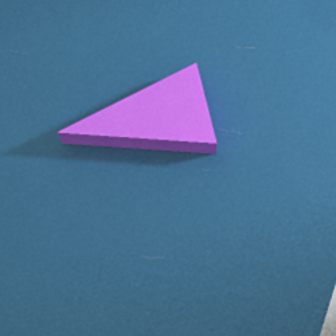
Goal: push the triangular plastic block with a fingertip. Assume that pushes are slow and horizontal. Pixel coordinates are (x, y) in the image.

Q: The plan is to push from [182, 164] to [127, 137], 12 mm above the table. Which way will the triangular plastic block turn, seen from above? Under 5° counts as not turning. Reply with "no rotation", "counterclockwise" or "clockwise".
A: clockwise
